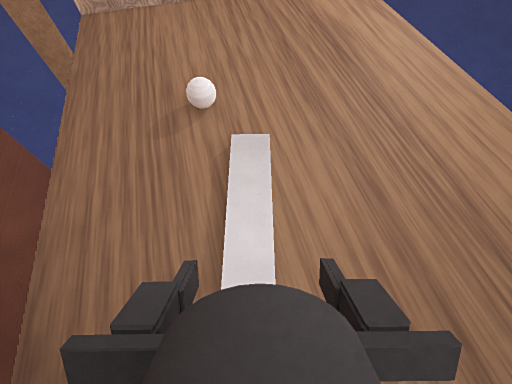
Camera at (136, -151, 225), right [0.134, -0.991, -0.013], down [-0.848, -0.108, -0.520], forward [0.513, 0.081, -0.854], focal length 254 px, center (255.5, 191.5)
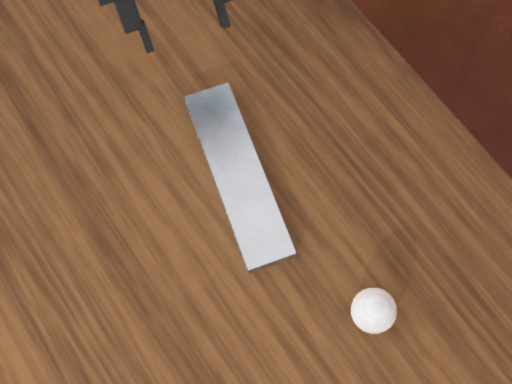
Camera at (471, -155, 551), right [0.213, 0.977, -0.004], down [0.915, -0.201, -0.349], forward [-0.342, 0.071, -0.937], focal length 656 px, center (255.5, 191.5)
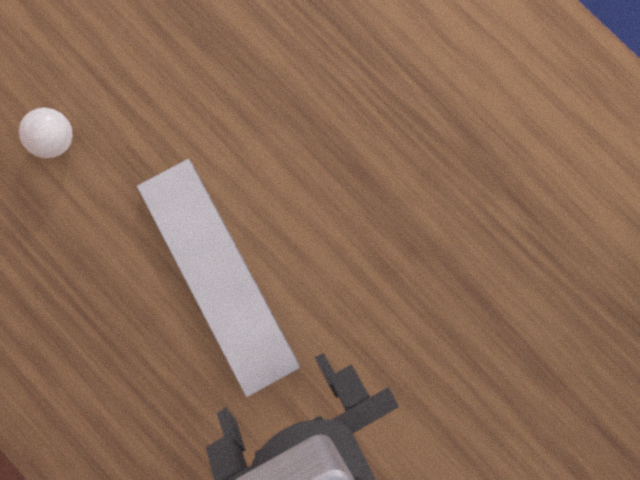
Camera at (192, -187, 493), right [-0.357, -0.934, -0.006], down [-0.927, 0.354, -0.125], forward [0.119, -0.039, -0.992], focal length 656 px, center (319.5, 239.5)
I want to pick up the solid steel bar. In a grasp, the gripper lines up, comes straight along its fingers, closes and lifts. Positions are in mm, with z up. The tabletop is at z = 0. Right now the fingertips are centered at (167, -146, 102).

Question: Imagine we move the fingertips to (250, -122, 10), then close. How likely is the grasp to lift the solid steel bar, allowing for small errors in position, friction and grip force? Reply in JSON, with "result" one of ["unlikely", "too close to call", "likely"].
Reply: {"result": "likely"}

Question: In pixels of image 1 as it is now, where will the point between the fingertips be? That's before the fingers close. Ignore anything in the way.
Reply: (245, 204)

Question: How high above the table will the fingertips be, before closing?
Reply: 10 mm
